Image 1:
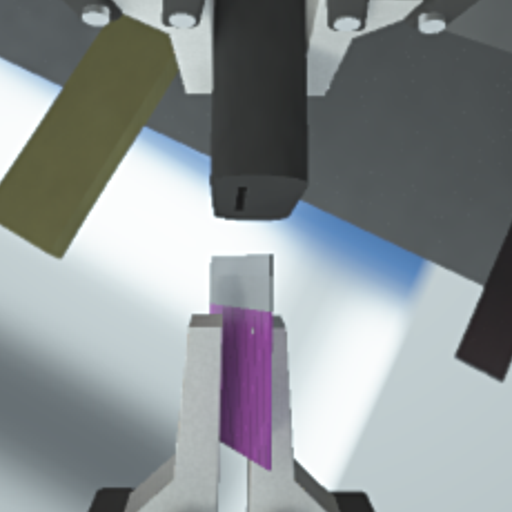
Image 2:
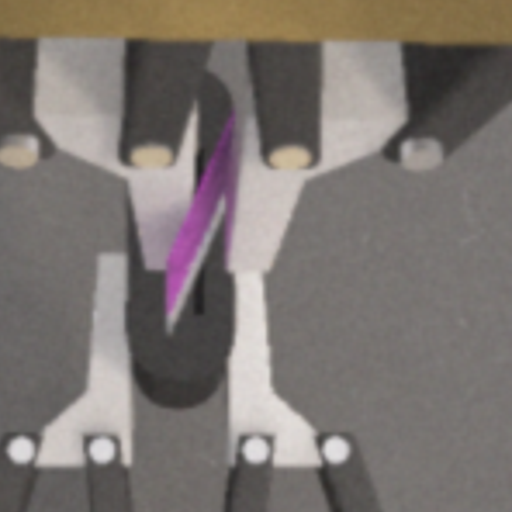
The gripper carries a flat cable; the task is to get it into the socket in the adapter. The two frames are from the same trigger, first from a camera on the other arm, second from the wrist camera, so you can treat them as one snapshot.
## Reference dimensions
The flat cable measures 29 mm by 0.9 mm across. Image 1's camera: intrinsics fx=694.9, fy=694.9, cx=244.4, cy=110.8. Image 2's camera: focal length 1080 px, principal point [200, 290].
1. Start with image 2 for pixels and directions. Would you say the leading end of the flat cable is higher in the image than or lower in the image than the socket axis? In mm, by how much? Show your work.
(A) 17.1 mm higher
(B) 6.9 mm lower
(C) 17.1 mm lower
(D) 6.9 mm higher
Leading end at [203, 251], socket at [198, 229]
Gap along the axis ≈ 12.0 mm
Pushed straight in, it lands at [201, 269]
Its miss has a component of 39.3 px toward the bottom of the picture
Scale that way ≈ 5.68 px/mm
Offset = 39.3 / 5.68 = 6.9 mm
Final answer: B
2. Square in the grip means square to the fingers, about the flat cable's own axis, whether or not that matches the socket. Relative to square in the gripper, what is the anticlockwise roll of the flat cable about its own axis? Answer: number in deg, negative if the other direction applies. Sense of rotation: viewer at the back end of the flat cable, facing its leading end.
-23
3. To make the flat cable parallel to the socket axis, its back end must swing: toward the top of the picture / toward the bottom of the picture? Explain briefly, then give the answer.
Leading end at [203, 251]
30 mm back along its center line: [211, 178]
If it were straight, that would be at [210, 194]
The difference has a component of 16.2 px toward the top of the picture
At about 7.23 px/mm, that's 16.2 / 7.23 = 2.2 mm
Its back end leans asin(2.2 / 30) = 4° that way, so its leading end points toward the bottom of the picture
Final answer: down
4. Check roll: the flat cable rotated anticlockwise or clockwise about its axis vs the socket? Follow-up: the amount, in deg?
clockwise, 23°
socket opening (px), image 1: [241, 200]
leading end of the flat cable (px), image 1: [238, 254]
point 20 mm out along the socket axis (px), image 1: [240, 298]
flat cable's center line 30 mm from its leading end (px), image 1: [235, 417]
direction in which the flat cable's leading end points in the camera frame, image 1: [0.02, -0.97, 0.22]
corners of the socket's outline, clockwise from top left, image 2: [193, 147], [203, 147], [203, 315], [193, 315]
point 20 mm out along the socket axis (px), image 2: [201, 194]
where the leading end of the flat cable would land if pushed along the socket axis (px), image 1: [239, 194]
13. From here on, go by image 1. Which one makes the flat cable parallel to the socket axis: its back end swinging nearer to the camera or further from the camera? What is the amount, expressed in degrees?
nearer, 4°
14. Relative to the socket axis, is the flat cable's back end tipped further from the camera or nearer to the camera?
further
